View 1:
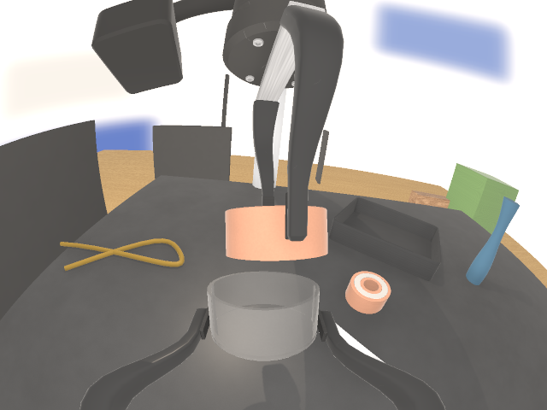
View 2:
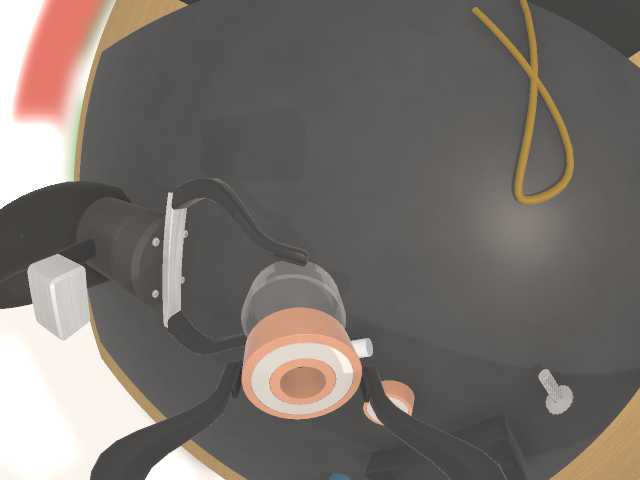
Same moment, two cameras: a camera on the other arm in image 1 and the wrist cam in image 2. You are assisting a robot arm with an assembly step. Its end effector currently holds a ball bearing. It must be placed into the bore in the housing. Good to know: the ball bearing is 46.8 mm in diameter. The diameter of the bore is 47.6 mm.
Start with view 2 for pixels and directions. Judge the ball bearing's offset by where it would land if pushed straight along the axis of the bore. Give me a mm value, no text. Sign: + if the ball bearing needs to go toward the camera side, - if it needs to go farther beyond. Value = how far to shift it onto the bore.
6.8
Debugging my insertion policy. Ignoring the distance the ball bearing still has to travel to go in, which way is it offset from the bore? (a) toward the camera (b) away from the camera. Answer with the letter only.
b
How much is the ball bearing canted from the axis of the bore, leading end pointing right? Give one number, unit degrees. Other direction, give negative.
-5
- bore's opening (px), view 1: (263, 286)
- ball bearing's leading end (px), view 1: (276, 253)
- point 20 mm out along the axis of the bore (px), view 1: (263, 243)
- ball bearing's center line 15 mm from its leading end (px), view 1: (276, 221)
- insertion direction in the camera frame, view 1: [0.00, 1.00, -0.02]
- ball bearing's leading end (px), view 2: (298, 353)
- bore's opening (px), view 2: (293, 323)
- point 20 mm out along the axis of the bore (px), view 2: (292, 348)
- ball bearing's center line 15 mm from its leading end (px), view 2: (301, 375)
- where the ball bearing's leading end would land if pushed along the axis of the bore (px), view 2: (298, 335)
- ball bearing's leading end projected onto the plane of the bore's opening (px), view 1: (276, 283)
